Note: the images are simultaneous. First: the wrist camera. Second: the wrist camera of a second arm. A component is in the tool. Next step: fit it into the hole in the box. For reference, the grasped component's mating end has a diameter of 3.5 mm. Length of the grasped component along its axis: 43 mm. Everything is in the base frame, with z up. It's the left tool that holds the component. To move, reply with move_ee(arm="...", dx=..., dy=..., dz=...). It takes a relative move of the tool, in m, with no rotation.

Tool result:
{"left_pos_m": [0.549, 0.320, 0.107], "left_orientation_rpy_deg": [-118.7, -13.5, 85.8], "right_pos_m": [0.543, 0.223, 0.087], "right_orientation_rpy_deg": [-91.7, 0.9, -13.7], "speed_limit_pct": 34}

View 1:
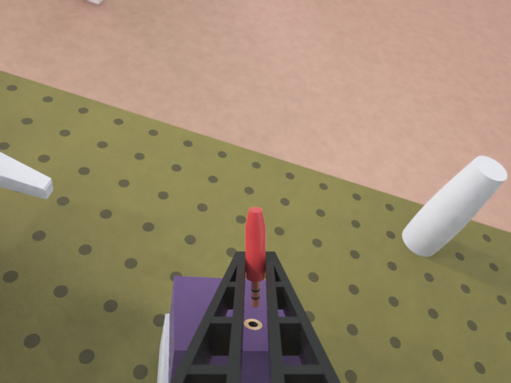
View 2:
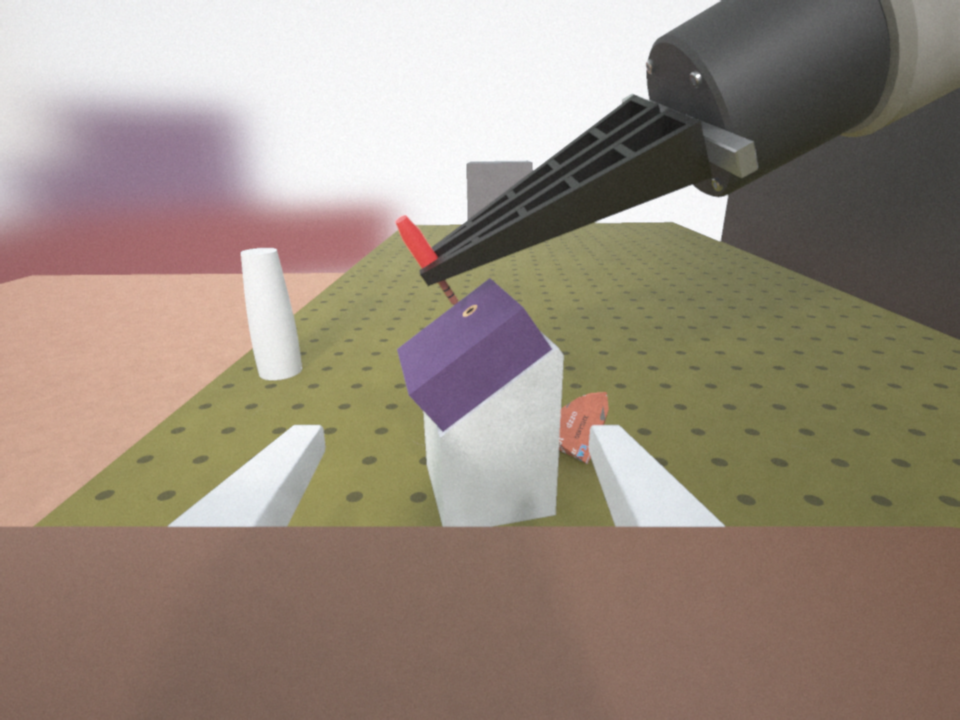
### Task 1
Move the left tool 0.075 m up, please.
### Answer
move_ee(arm="left", dx=0.000, dy=0.000, dz=0.075)
